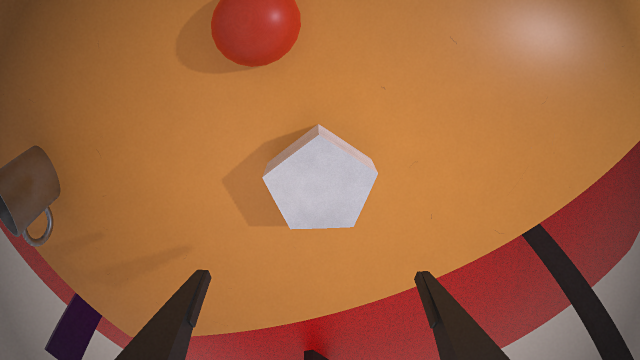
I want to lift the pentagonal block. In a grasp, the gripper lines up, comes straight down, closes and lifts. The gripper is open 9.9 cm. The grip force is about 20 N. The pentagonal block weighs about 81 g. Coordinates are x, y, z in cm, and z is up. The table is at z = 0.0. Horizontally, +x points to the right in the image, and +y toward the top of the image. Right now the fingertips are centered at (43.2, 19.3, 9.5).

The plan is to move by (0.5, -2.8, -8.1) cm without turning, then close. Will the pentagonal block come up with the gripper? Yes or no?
Yes

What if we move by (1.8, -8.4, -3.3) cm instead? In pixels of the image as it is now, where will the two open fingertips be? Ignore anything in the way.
(274, 309) and (397, 305)

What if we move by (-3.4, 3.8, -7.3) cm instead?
(189, 144) and (337, 142)
